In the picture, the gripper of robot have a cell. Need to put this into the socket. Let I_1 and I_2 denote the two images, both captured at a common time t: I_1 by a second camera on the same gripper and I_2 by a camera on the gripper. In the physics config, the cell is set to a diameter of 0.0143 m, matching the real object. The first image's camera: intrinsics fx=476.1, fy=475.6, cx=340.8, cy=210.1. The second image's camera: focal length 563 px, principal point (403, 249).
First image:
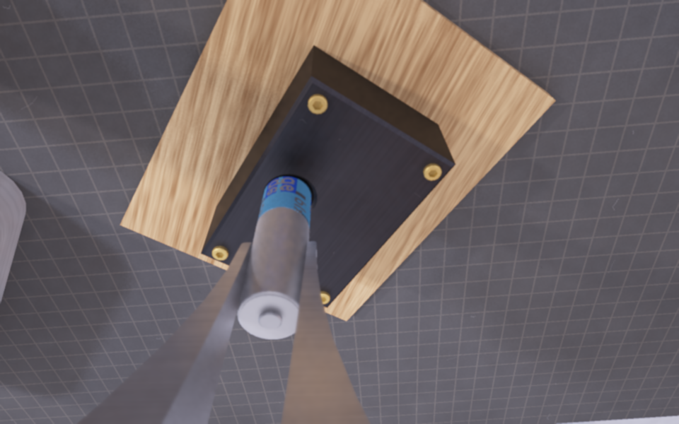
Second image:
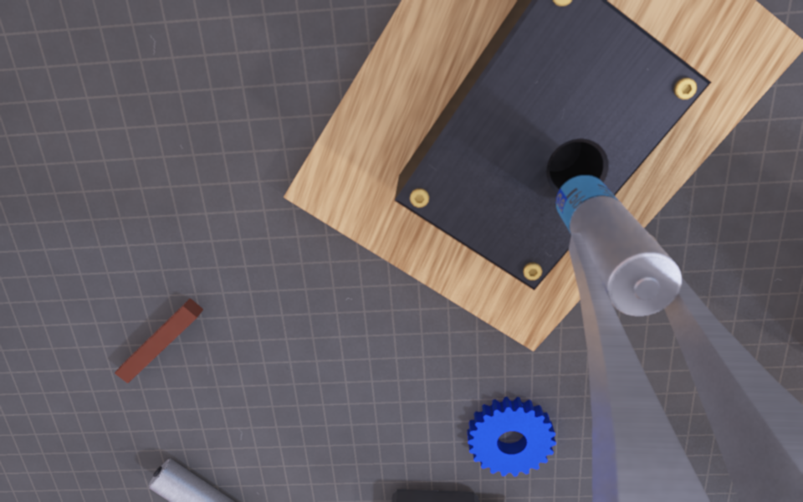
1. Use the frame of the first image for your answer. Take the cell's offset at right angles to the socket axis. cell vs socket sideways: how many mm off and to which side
0.8 mm, left
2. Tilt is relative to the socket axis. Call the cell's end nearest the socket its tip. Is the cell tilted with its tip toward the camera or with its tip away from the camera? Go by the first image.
It's tilted 2° with its tip away from the camera.
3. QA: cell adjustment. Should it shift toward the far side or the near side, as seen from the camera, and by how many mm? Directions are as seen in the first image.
Far side, 6.3 mm
